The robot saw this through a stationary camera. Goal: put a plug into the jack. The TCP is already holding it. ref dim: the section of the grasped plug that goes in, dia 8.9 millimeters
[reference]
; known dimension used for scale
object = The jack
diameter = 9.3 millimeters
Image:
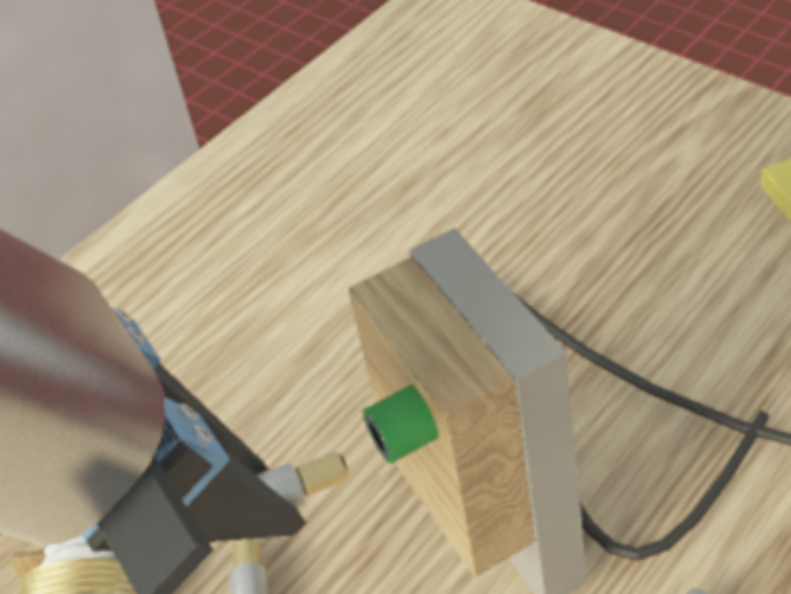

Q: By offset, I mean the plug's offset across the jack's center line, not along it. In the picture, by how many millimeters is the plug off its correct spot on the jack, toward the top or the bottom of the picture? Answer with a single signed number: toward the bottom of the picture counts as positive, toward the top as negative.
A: +2 mm

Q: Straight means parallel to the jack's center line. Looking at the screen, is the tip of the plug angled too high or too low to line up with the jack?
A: Too low

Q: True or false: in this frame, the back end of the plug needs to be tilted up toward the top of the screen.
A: False
